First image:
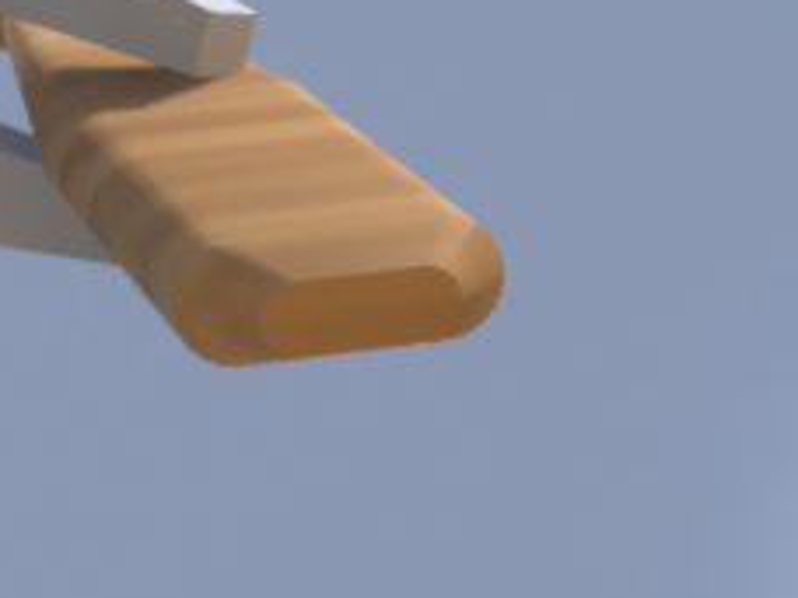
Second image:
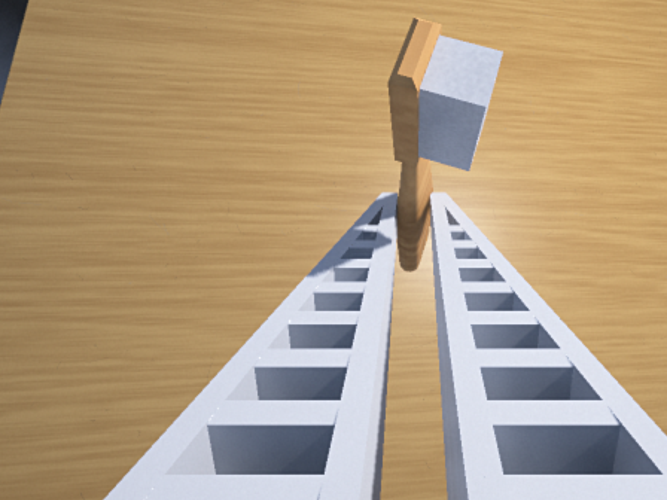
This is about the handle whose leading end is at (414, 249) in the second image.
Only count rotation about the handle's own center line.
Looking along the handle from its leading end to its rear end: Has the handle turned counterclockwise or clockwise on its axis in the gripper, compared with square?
Counterclockwise
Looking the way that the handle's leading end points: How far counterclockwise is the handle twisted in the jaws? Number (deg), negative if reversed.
-18
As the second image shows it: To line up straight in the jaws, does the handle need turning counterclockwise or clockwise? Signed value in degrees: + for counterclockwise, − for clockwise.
18
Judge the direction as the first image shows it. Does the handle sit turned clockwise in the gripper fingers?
No
